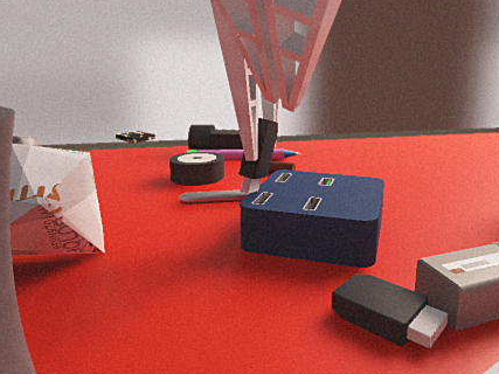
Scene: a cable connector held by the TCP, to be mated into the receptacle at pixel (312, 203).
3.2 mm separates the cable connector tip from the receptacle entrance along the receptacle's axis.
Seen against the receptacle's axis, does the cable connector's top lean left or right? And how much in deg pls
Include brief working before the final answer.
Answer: Tip at x=249, y=191
30 mm back along its center line: x=263, y=134
If it were straight, that would be at x=248, y=133
The difference has a component of 14.2 px right
At about 2.01 px/mm, that's 14.2 / 2.01 = 7.1 mm
Its top leans asin(7.1 / 30) = 14° that way, so its tip points left
Final answer: right, 14°
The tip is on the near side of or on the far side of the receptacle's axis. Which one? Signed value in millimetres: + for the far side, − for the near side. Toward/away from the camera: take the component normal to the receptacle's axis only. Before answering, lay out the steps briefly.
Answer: Tip at x=249, y=191, receptacle at x=312, y=203
Gap along the axis ≈ 3.2 mm
Pushed straight in, it lands at x=249, y=197
Its miss has a component of 6.2 px to the far side
Scale that way ≈ 0.69 px/mm
Offset = 6.2 / 0.69 = 9.0 mm
Final answer: 9.0
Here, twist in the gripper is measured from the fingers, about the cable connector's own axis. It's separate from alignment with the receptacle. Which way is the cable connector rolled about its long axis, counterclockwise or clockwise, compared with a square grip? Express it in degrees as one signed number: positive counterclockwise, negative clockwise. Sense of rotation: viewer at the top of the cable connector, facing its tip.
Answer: -1
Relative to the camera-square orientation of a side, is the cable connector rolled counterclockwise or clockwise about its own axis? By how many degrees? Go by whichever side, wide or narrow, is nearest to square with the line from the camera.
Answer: clockwise, 18°
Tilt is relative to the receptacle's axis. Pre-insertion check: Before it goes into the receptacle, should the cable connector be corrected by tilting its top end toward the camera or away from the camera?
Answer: Its top end should be tilted 10° toward the camera.
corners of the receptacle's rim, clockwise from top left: x=311, y=197, x=321, y=198, x=313, y=210, x=303, y=209
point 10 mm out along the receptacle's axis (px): x=313, y=184
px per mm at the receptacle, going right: 2.0
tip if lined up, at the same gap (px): x=312, y=197
